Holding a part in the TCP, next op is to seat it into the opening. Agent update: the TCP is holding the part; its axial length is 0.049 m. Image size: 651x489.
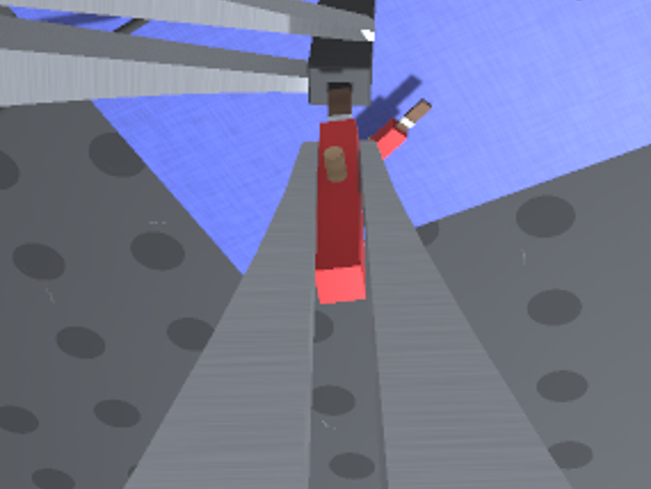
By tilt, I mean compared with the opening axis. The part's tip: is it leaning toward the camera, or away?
away
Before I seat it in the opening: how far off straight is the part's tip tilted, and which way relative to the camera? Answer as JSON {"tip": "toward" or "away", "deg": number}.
{"tip": "away", "deg": 6.9}
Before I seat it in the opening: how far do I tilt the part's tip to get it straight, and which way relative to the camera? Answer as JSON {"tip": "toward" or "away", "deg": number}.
{"tip": "toward", "deg": 6.9}
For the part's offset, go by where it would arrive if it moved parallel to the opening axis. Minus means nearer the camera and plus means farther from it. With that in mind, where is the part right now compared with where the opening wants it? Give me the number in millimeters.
-1.5 mm
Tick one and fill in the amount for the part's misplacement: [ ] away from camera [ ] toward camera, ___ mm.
Toward camera, 1.5 mm
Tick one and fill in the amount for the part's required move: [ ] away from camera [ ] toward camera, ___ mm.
Away from camera, 1.5 mm
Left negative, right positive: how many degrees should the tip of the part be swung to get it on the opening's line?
3.2°
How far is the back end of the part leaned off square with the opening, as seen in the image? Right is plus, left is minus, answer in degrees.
3.2°
